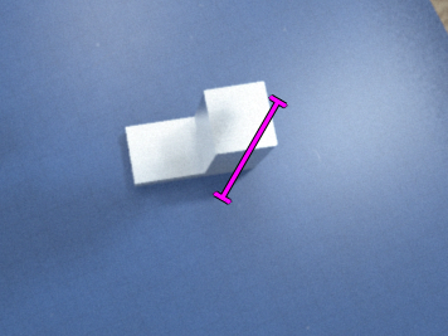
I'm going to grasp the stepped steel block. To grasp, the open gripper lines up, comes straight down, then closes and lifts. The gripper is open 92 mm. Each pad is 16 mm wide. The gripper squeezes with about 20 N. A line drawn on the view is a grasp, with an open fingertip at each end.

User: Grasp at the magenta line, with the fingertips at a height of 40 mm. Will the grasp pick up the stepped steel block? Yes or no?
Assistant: No
